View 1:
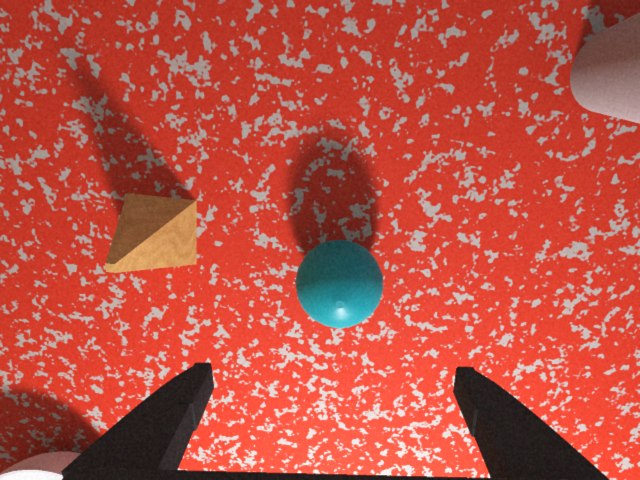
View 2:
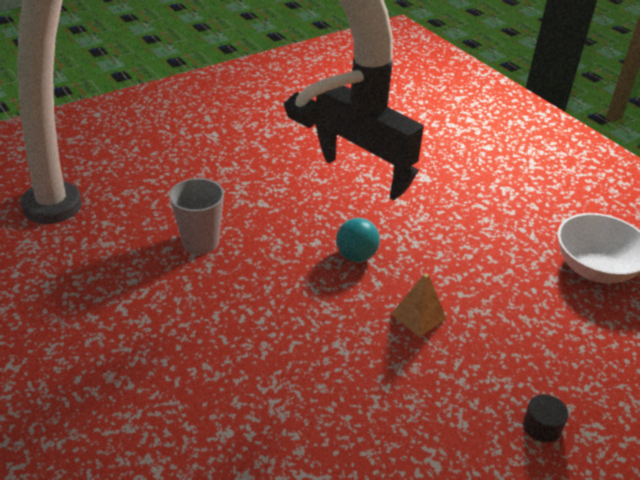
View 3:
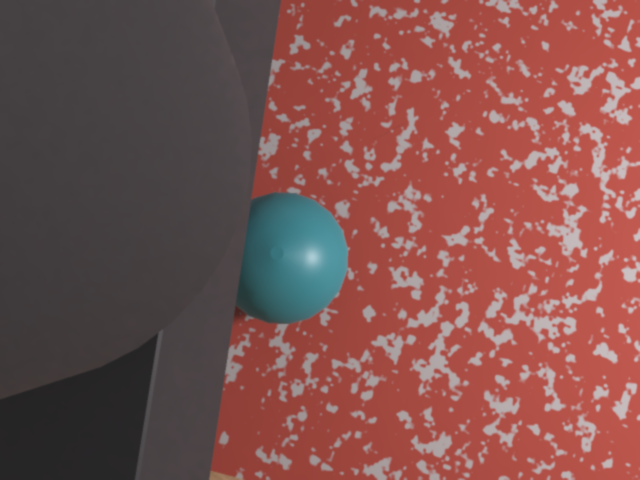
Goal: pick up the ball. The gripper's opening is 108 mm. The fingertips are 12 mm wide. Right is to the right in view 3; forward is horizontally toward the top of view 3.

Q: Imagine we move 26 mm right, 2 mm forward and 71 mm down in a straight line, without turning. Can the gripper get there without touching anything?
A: Yes.
